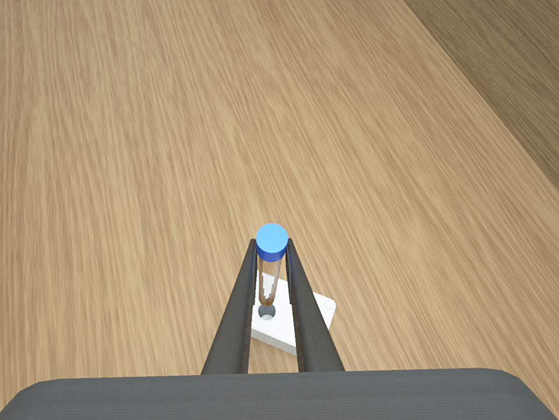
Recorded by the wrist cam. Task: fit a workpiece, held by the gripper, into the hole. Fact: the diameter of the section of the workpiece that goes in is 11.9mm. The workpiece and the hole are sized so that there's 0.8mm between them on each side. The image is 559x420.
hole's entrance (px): [266, 310]
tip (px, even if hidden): [266, 297]
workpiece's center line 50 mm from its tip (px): [268, 275]
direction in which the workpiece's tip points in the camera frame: [-0.05, 0.47, 0.88]
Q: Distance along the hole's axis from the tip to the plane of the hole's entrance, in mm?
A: Can't tell exactly when looking along the axis: about 0 to 29 mm. A side view would help.
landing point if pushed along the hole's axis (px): [266, 305]
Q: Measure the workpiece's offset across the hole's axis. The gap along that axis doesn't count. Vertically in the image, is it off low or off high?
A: High
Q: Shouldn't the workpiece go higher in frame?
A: No
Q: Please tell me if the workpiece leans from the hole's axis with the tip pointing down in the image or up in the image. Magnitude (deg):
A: 0 deg
